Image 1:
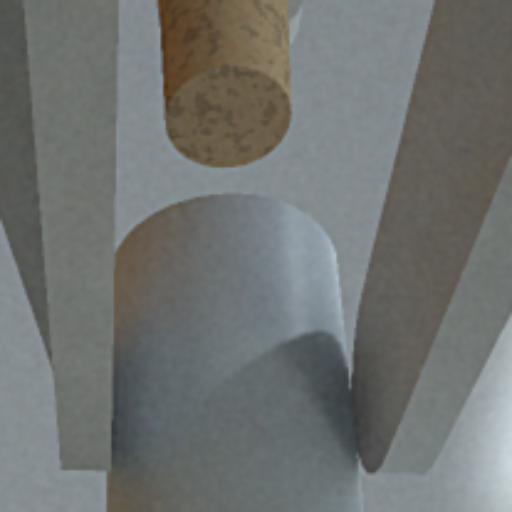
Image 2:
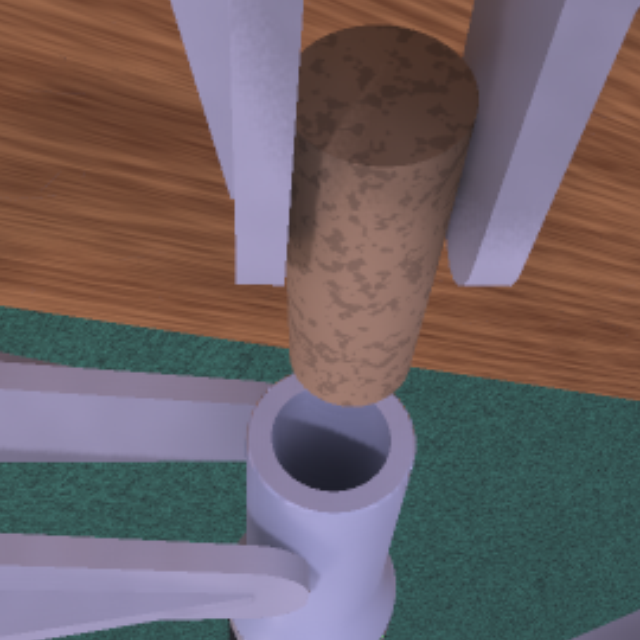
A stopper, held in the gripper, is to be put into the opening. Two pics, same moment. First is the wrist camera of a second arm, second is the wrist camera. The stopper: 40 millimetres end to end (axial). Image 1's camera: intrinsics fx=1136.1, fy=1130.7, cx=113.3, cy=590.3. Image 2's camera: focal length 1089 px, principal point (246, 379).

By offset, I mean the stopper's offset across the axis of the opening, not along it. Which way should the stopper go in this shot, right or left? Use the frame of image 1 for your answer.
It should go left.

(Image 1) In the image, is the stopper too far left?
No

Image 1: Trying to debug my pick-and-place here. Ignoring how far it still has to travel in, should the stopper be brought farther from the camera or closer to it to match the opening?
Closer

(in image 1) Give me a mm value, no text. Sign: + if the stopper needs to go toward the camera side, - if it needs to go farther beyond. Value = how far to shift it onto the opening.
1

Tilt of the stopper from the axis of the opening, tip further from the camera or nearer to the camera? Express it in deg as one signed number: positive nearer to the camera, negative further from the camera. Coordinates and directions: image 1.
-1
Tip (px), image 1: (227, 119)
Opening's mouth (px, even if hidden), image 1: (222, 276)
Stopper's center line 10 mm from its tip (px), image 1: (225, 56)
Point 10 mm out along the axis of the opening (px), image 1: (218, 203)
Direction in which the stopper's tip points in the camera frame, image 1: [-0.01, 0.90, -0.44]
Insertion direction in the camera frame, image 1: [-0.01, 0.89, -0.45]
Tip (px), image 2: (350, 353)
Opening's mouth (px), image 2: (331, 437)
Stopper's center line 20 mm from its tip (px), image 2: (362, 246)
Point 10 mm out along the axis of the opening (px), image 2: (336, 399)
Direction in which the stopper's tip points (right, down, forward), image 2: [0.02, 0.51, 0.86]
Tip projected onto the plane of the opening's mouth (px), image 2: (336, 447)
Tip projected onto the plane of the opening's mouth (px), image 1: (236, 281)
